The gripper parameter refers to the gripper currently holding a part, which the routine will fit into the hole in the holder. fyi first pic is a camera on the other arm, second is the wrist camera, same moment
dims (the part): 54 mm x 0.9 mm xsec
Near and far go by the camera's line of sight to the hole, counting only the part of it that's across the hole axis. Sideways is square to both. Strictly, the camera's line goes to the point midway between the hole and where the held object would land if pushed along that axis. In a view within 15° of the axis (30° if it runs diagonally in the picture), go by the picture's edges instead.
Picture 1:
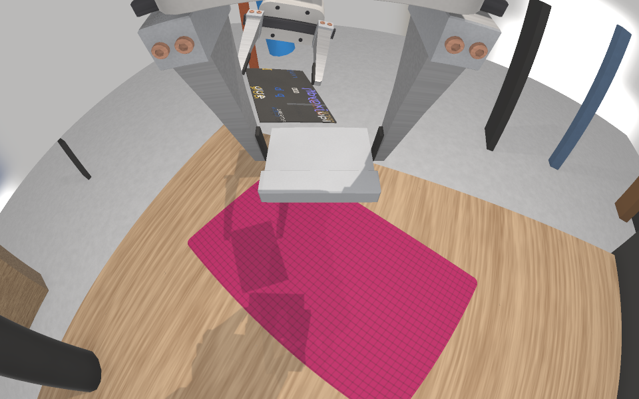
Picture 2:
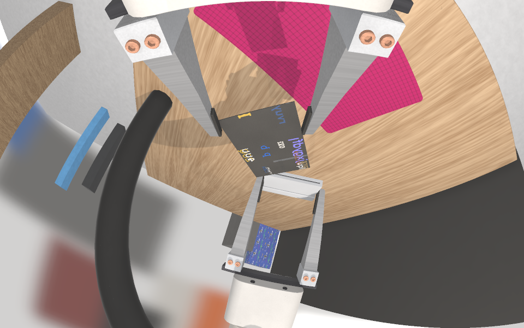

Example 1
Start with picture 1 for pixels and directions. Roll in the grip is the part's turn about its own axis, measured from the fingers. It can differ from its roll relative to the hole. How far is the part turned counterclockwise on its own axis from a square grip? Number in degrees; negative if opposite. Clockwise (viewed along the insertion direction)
+1
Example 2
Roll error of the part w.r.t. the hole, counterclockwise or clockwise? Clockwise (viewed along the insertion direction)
Counterclockwise
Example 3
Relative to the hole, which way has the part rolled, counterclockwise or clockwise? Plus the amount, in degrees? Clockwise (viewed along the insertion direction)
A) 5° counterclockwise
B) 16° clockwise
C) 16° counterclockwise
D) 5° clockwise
C
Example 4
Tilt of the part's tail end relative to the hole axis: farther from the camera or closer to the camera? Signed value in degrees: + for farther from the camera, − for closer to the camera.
+4
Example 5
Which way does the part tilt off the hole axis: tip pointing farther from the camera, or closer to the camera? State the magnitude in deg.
4° closer
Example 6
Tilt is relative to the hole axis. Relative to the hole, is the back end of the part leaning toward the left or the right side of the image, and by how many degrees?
Toward the left side, 19 degrees
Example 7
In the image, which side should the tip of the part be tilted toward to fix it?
Left
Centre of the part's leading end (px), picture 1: (300, 122)
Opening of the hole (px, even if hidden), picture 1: (319, 131)
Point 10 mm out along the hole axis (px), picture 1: (319, 121)
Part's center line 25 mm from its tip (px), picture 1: (291, 102)
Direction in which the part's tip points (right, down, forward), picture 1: [0.33, 0.77, -0.54]
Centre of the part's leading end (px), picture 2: (282, 172)
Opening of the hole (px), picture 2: (294, 177)
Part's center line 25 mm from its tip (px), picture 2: (276, 159)
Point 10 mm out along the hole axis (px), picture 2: (295, 173)
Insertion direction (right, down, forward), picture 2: [-0.01, 0.42, 0.91]
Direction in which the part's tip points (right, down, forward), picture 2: [0.30, 0.50, 0.82]
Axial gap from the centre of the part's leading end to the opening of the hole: 9 mm
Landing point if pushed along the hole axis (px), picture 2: (281, 175)
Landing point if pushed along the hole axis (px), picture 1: (299, 130)
